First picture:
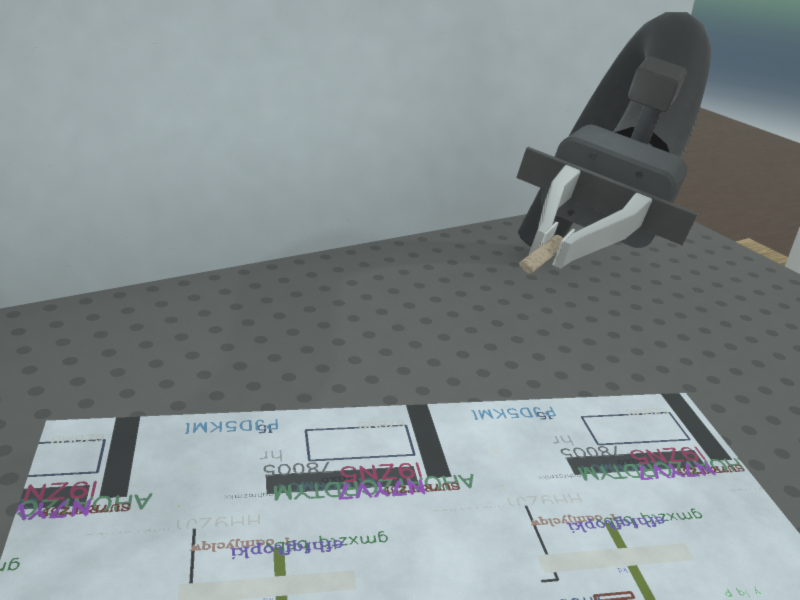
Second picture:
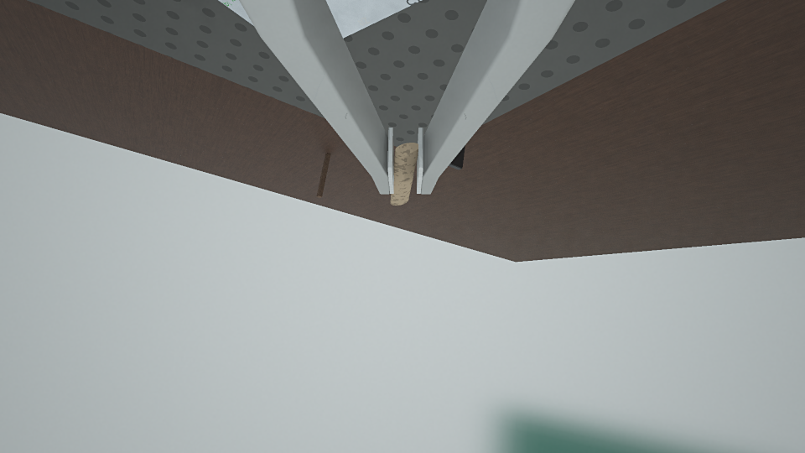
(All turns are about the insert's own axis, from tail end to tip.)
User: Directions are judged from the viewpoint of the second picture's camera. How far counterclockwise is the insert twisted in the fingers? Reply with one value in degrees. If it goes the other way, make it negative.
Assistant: +15
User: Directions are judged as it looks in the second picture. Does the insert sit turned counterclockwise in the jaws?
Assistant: Yes
